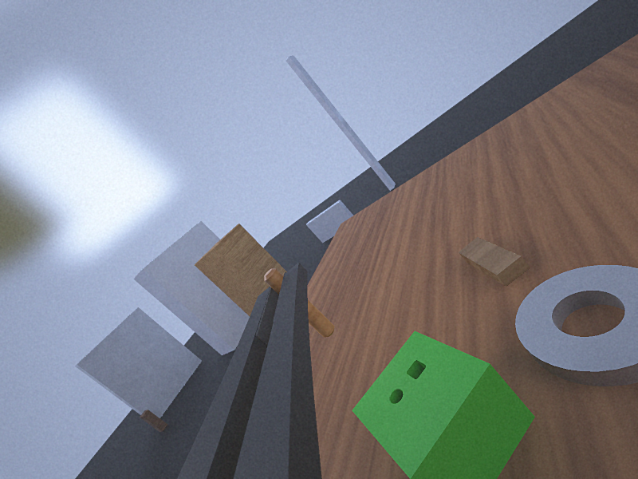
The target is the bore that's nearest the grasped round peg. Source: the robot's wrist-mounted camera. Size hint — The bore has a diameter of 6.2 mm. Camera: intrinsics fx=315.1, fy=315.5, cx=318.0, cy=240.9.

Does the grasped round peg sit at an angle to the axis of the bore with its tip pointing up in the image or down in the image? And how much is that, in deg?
up, 0.9°

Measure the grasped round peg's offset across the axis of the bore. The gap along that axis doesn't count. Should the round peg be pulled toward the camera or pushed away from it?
pushed

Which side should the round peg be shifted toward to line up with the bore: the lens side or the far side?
the far side

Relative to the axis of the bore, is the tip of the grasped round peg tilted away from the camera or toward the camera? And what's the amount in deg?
toward, 0.7°

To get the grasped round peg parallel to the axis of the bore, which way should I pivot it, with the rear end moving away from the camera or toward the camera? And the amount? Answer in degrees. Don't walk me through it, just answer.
toward, 0.7°

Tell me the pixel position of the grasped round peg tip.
(330, 332)

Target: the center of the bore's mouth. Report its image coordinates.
(396, 395)

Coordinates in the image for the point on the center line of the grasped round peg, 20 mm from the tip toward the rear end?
(292, 295)

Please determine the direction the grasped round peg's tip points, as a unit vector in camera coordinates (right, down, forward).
[0.67, 0.70, 0.22]

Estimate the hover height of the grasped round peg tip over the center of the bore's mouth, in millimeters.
40.0 mm

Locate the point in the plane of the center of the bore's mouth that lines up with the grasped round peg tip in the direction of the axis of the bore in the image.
(396, 398)

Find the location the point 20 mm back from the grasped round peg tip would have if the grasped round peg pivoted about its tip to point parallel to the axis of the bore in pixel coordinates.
(292, 295)

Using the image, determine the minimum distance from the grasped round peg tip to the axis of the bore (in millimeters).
1.4 mm
